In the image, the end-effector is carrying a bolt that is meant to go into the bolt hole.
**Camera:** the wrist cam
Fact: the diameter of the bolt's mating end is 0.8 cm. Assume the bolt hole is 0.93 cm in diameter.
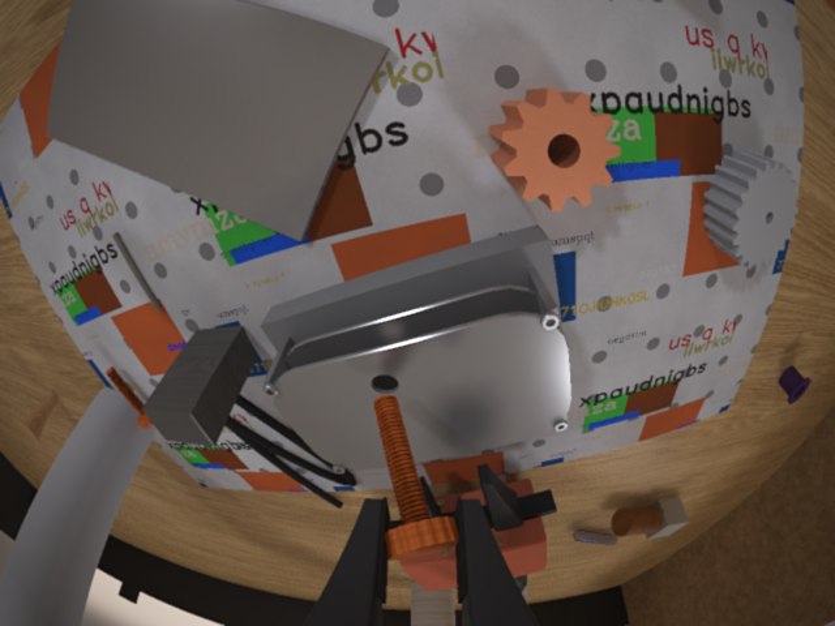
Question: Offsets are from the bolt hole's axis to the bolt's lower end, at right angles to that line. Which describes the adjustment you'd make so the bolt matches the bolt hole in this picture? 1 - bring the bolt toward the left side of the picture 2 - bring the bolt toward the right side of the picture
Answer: 1

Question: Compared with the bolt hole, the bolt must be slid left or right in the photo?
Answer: Left

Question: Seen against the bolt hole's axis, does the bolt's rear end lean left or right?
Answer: Right

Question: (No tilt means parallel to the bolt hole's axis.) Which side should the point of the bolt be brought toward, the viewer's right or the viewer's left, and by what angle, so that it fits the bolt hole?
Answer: The viewer's right, 16°

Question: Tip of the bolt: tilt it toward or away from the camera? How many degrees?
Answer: Away, 7°

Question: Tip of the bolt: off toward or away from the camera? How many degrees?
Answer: Toward, 7°
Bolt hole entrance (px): (385, 384)
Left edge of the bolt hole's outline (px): (371, 382)
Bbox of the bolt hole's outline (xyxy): [371, 374, 398, 394]
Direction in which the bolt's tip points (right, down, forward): [-0.26, -0.67, 0.69]
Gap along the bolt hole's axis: 8 mm
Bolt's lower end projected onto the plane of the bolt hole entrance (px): (387, 383)
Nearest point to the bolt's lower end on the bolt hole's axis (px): (382, 402)
